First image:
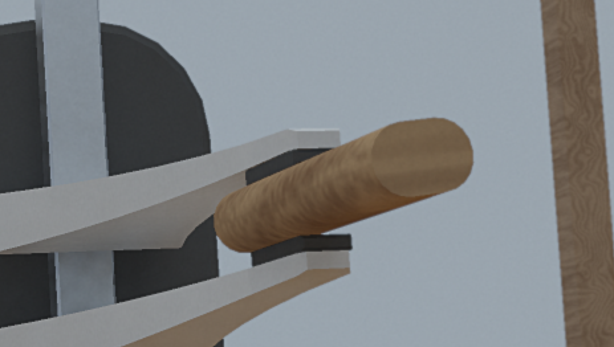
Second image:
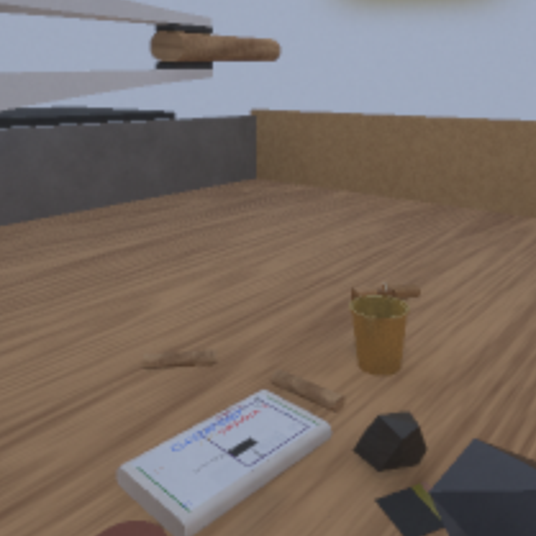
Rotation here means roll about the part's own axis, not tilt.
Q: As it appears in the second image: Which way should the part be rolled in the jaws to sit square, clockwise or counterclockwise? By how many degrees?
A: 5 deg counterclockwise
